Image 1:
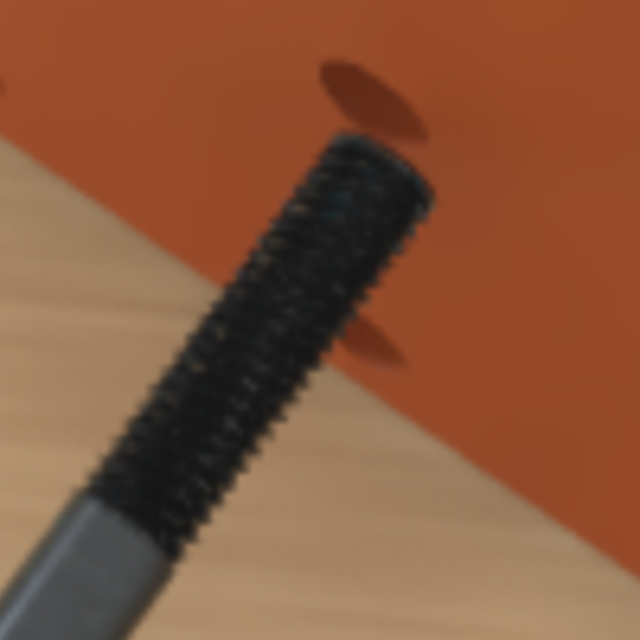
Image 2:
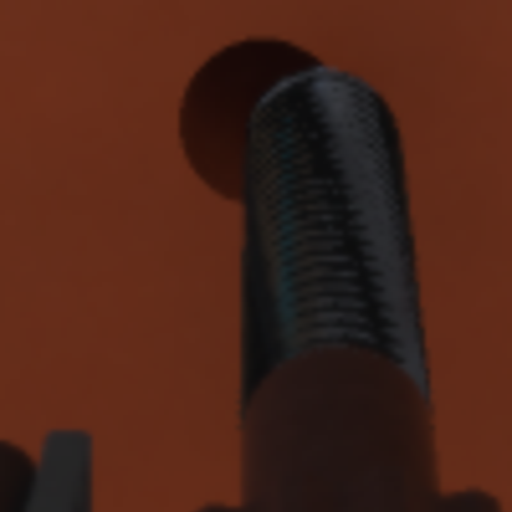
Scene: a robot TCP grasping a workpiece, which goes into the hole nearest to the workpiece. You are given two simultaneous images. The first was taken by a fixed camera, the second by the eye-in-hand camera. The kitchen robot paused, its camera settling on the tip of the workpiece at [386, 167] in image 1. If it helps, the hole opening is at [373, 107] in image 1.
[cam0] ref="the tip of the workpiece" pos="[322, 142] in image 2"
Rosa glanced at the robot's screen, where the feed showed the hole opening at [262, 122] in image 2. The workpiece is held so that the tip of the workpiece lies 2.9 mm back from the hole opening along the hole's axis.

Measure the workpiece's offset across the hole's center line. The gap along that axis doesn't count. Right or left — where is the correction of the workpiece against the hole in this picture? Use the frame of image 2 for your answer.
Left
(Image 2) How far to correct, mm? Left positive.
3.1 mm
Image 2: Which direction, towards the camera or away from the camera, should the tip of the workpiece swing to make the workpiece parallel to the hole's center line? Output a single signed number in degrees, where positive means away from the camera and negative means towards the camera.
4
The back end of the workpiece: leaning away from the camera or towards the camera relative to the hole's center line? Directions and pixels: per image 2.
Away
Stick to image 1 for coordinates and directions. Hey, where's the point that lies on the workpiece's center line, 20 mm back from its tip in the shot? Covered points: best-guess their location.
[200, 427]
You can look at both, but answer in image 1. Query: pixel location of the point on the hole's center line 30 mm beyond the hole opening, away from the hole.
[74, 473]
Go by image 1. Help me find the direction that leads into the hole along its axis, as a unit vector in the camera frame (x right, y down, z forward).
[0.61, -0.70, 0.38]
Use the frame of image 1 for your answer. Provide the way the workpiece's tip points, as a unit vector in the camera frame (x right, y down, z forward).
[0.58, -0.75, 0.32]
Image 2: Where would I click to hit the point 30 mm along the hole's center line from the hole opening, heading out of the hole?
[237, 376]
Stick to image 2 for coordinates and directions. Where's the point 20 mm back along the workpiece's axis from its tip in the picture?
[332, 342]
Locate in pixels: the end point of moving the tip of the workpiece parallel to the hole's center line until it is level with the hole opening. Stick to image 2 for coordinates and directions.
[323, 122]
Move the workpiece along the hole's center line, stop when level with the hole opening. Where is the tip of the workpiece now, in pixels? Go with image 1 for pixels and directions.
[413, 133]
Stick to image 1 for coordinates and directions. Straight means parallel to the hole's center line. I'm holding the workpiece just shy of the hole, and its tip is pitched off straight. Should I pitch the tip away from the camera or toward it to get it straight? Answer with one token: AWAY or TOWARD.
AWAY
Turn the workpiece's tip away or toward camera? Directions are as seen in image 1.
away
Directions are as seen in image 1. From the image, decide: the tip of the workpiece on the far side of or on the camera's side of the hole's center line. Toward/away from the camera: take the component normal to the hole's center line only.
Camera's side
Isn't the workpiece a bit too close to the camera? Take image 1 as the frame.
Yes
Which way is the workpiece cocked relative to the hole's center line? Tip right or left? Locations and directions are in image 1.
Left
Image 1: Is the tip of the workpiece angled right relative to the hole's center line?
No
